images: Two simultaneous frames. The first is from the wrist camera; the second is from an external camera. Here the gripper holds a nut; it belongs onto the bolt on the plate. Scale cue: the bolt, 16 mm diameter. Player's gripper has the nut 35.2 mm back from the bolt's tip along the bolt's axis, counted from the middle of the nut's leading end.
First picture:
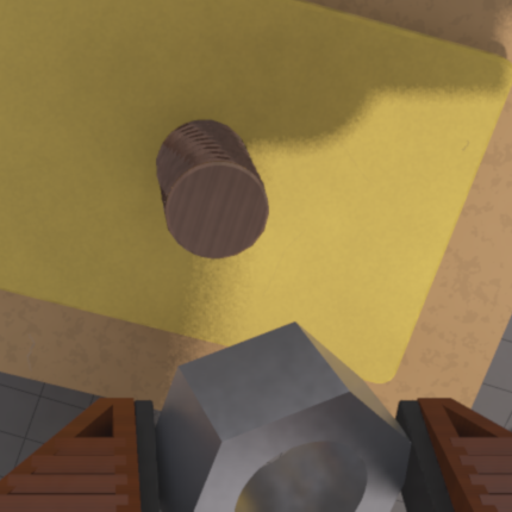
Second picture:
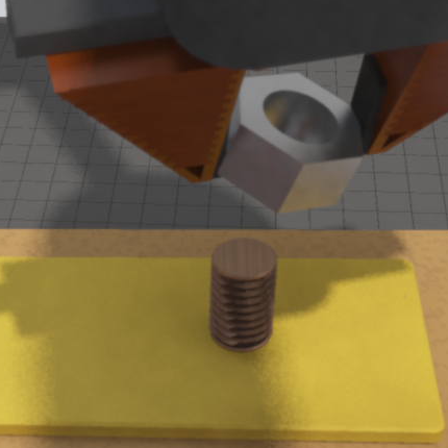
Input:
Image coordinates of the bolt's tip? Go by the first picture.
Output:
(217, 211)
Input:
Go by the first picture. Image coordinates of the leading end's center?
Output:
(252, 421)
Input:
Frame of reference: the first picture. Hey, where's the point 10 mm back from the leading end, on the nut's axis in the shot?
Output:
(287, 476)
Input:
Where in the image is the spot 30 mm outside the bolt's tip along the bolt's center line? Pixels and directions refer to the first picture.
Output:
(244, 295)
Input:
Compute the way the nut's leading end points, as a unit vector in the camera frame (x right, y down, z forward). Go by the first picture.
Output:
[-0.28, -0.45, 0.85]
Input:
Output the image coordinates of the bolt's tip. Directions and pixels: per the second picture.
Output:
(244, 256)
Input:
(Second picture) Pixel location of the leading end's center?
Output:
(275, 166)
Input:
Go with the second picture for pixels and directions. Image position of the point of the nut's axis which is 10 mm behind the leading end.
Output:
(294, 130)
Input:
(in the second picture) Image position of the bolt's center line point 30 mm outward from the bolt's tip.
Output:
(249, 150)
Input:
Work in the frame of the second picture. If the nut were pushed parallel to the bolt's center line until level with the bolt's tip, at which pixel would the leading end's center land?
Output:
(266, 294)
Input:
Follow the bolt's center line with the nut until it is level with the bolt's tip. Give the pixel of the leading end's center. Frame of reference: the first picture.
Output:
(220, 300)
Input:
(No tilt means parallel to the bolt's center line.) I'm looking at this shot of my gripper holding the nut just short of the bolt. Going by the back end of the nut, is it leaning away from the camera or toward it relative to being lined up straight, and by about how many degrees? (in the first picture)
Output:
Away from the camera, 14°
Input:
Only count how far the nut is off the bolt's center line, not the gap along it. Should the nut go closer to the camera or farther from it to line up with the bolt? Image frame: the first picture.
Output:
Closer
